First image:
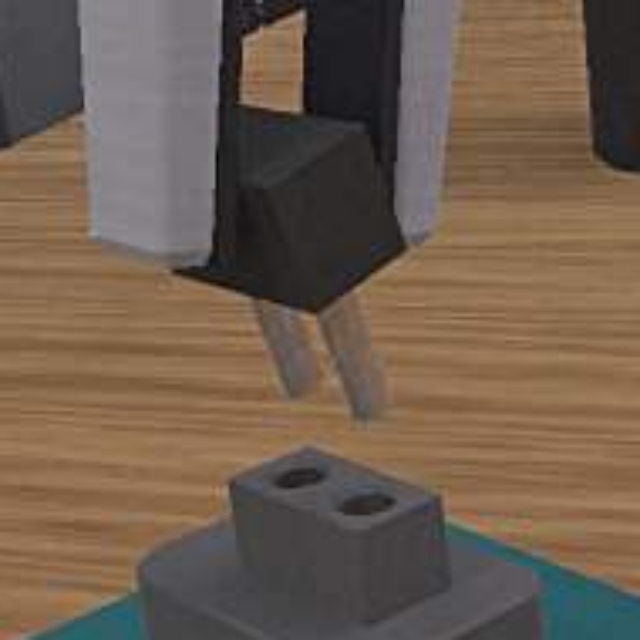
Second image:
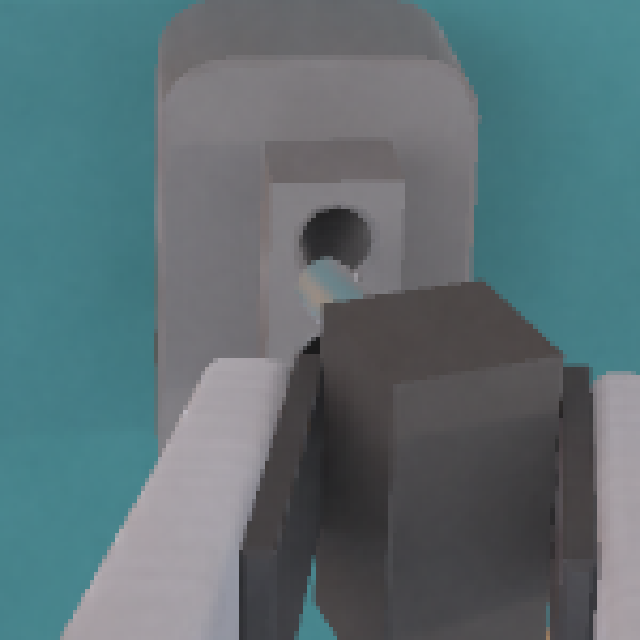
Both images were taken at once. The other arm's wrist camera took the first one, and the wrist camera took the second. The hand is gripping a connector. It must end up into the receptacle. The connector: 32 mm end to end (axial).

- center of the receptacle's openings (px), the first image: (331, 486)
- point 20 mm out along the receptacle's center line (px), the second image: (359, 409)
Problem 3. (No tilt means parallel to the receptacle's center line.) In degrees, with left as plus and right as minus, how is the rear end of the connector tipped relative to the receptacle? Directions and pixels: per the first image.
+12°
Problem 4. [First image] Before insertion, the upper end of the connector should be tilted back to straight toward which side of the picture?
Right
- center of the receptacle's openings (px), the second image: (334, 306)
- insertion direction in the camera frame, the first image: [0.10, 0.93, 0.36]
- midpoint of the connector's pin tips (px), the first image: (338, 396)
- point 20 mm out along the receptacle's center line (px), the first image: (308, 315)
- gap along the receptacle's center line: 10.2 mm
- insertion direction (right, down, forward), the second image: [-0.24, -0.27, 0.93]
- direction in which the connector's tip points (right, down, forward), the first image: [0.29, 0.82, 0.50]
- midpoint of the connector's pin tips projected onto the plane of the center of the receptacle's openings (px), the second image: (311, 301)
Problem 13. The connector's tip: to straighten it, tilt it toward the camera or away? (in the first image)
Toward, by 8°.
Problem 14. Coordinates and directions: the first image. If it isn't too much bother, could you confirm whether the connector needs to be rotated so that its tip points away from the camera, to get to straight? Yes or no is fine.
No
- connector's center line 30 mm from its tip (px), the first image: (245, 153)
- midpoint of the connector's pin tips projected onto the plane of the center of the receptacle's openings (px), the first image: (349, 481)
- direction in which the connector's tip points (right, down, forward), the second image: [-0.48, -0.26, 0.84]
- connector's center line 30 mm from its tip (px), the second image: (466, 521)
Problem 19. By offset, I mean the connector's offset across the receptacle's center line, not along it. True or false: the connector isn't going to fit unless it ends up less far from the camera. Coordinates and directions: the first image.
True
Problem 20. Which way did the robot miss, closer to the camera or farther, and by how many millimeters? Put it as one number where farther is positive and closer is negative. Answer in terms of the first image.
+0.7 mm
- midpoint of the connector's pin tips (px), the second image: (322, 350)
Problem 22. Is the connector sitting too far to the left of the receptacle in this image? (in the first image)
No
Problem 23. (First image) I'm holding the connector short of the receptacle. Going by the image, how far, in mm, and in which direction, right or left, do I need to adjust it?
2.1 mm, left
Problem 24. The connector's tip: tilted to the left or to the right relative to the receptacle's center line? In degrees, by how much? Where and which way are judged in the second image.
left, 14°
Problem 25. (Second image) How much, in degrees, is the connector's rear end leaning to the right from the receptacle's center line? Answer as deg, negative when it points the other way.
14
